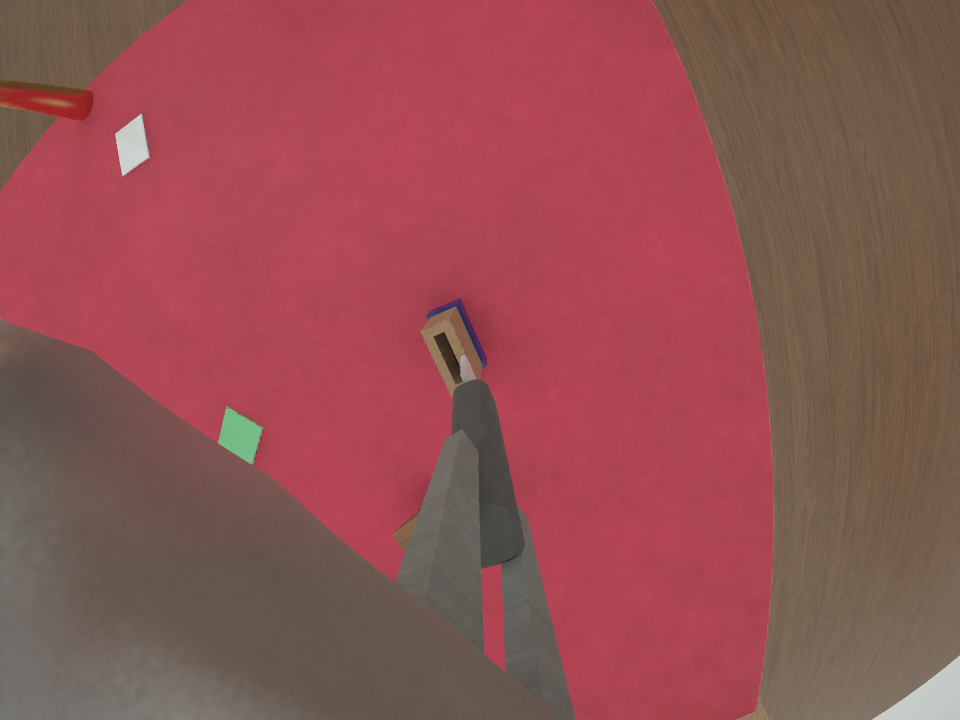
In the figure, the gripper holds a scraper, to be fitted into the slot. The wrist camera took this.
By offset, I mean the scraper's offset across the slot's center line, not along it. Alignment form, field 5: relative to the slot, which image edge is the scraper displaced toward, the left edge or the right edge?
Right edge

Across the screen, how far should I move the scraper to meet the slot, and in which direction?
10 mm to the left

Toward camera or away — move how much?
2 mm toward the camera.

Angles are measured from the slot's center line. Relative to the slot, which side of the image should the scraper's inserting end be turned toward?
Right

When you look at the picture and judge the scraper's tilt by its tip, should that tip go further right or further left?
The tip should go further right.

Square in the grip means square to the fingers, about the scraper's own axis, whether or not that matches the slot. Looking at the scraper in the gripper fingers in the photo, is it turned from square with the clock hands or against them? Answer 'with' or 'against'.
with

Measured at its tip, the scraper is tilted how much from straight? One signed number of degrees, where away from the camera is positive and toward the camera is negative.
+2°

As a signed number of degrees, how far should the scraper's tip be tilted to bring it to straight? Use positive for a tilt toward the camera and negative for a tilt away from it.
+2°
